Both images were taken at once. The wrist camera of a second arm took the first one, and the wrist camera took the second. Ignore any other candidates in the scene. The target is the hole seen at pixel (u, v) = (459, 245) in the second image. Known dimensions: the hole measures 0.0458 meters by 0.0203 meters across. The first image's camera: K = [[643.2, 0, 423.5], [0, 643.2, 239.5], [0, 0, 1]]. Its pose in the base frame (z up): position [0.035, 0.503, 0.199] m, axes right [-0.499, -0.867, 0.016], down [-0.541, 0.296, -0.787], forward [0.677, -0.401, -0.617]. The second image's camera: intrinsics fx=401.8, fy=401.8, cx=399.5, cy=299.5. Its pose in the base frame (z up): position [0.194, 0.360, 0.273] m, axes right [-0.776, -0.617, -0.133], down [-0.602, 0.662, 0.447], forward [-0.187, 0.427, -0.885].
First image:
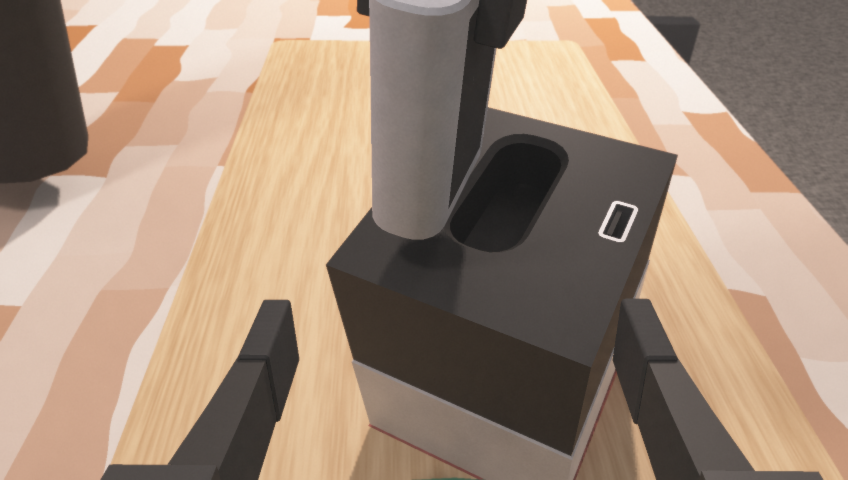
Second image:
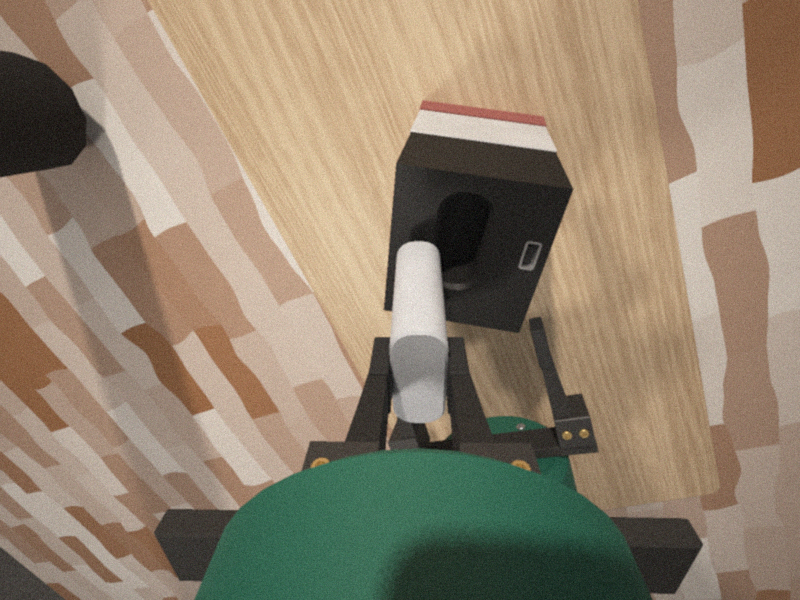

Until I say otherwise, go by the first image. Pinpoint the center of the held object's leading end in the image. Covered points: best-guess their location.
(429, 180)
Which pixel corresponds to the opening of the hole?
(507, 188)
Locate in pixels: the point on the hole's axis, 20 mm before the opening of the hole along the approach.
(509, 132)
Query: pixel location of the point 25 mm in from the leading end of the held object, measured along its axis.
(435, 103)
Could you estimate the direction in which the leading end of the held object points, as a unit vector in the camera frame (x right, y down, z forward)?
[-0.05, 0.66, 0.75]
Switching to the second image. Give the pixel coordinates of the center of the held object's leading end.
(418, 284)
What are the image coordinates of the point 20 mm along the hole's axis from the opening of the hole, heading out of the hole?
(457, 269)
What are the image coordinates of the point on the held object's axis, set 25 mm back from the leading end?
(418, 317)
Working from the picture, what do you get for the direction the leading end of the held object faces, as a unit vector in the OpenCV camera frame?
[0.03, -0.58, 0.81]
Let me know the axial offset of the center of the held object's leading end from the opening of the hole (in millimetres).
11.4
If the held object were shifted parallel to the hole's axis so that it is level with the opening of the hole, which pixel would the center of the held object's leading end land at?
(421, 270)
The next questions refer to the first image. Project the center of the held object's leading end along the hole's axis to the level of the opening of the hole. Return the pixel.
(432, 211)
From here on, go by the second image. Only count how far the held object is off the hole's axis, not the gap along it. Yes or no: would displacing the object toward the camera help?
Yes
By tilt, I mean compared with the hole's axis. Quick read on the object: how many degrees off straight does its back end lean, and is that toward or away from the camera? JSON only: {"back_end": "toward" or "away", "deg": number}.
{"back_end": "toward", "deg": 3}
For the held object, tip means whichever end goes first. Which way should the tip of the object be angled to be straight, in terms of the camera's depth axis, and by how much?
Toward the camera, 3°
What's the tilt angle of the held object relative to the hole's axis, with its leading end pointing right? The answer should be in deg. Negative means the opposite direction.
-7
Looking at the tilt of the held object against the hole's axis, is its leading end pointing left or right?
Left
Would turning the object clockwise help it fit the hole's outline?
Yes.
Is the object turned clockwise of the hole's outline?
No.
